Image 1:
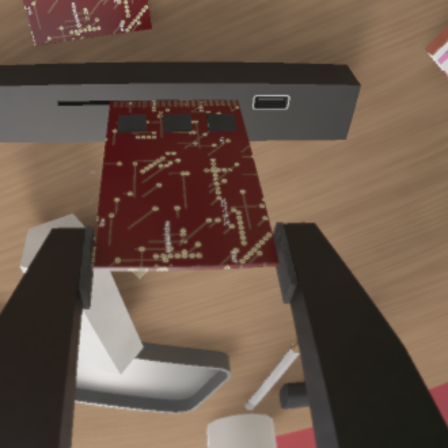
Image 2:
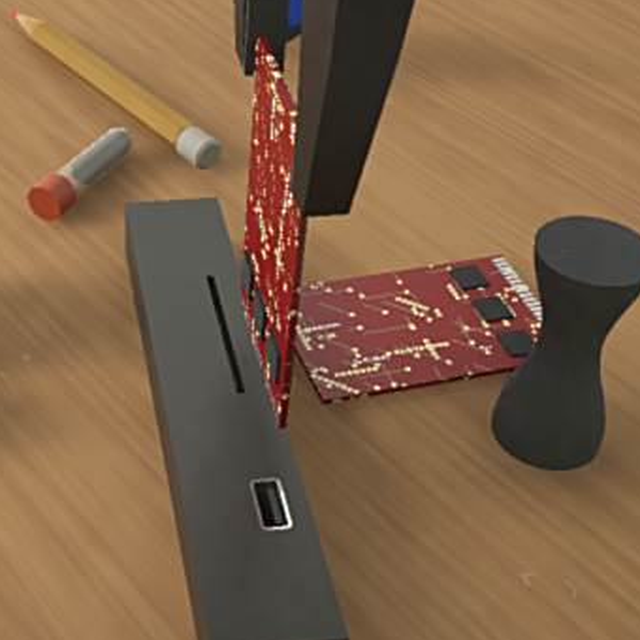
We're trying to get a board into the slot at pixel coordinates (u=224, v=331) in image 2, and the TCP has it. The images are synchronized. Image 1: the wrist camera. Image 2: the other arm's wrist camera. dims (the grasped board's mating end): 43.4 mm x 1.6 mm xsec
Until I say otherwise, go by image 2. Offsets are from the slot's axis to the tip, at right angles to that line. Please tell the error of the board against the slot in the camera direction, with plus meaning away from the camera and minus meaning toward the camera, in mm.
-18.1 mm
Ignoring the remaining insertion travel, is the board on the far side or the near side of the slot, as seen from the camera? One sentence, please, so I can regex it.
It is on the near side.
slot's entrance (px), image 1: (117, 102)
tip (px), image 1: (174, 101)
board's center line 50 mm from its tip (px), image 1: (182, 209)
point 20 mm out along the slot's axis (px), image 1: (114, 136)
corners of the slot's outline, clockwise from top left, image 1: (57, 101), (179, 99), (179, 104), (57, 105)
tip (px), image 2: (261, 361)
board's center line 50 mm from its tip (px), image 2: (277, 173)
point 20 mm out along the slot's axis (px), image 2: (228, 264)
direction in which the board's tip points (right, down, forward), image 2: [-0.02, 0.79, 0.61]
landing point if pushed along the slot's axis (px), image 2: (259, 384)
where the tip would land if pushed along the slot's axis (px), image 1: (173, 91)
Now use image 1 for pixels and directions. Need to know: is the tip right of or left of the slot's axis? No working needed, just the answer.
right
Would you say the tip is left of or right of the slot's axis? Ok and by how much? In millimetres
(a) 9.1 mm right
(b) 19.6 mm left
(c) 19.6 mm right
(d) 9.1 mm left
c
